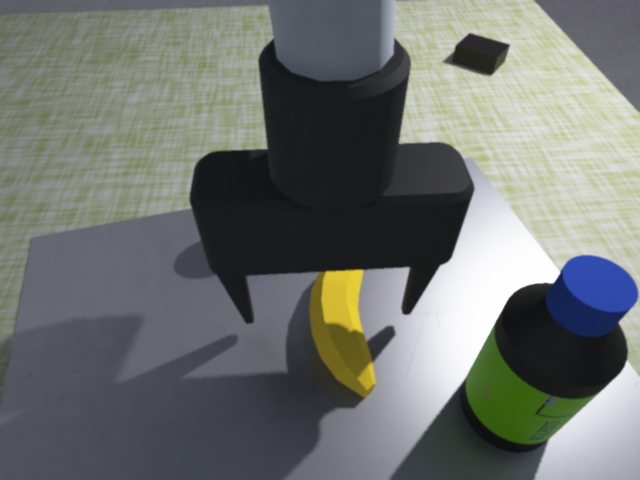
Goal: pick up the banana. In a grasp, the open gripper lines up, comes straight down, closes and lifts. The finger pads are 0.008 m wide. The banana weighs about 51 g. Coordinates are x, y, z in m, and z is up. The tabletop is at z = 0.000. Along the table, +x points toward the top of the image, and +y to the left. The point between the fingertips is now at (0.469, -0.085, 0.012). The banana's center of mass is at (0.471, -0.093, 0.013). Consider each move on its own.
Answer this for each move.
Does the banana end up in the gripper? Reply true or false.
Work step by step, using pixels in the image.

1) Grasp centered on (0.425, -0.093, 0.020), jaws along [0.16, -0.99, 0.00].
Open fingertips: (259, 385) and (423, 360)
Their height above the table: 0.020 m
Way in: clear.
The fingers overlap it by 0.002 m from their tips.
They meet a corner or a slope.
That's too steep for friction to hold.
Answer: false

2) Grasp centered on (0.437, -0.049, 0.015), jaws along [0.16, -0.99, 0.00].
Open fingertips: (187, 370) and (348, 346)
Their height above the table: 0.015 m
Way in: a finger hits the banana at (349, 332).
Answer: false

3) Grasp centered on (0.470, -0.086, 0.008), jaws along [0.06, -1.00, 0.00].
Open fingertips: (255, 321) and (401, 313)
Their height above the table: 0.008 m
Way in: clear.
The fingers overlap it by 0.020 m from their tips.
Width at the pads: 0.031 m
Once gripped, the pads press on it head-on.
Weight: about 51 g
Center of mass: (340, 312), 0.004 m horizontally from the middle of where it's gripped
The pads can hold that.
Answer: true

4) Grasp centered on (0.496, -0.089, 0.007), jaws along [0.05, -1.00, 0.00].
Open fingertips: (263, 289) and (401, 283)
Their height above the table: 0.007 m
Way in: clear.
The fingers overlap it by 0.020 m from their tips.
Width at the pads: 0.032 m
Once gripped, the pads press on it about 15° from head-on.
Weight: about 51 g
Center of mass: (340, 312), 0.025 m horizontally from the middle of where it's gripped
The pads can hold that.
Answer: true

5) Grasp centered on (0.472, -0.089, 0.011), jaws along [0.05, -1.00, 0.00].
Open fingertips: (259, 315) and (406, 309)
Their height above the table: 0.011 m
Way in: clear.
The fingers overlap it by 0.016 m from their tips.
Width at the pads: 0.031 m
Once gripped, the pads press on it head-on.
Weight: about 51 g
Center of mass: (340, 312), 0.004 m horizontally from the middle of where it's gripped
The pads can hold that.
Answer: true
